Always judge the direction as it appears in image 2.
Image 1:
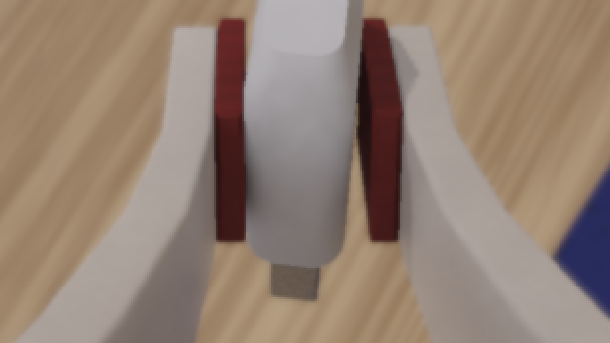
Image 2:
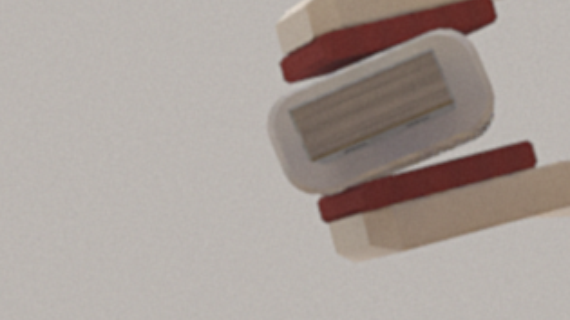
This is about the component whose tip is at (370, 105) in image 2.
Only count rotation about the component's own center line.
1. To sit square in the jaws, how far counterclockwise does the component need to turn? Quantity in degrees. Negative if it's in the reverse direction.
-8
